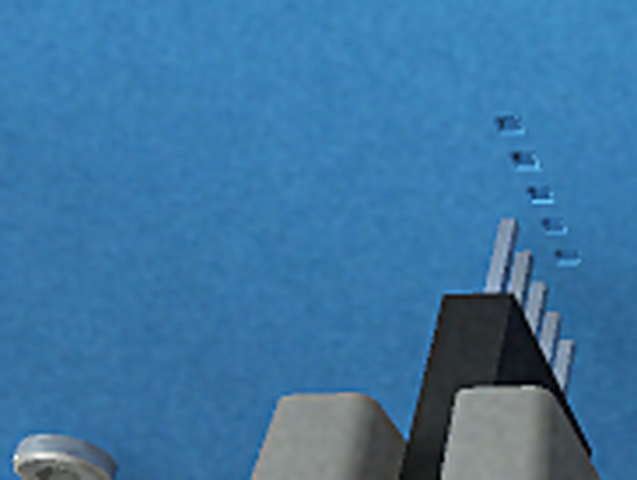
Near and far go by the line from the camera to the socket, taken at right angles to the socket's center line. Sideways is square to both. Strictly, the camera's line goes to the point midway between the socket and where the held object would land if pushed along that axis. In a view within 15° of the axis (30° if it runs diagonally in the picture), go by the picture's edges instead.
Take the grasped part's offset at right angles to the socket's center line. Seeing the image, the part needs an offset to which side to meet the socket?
The left

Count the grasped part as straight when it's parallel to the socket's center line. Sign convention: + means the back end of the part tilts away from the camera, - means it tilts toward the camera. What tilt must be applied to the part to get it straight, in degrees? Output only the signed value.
+2

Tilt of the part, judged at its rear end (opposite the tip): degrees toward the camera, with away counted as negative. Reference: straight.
2°

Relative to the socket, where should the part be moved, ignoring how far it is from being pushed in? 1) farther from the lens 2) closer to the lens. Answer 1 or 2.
2

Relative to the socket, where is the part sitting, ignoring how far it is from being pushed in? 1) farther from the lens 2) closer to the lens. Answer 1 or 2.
1
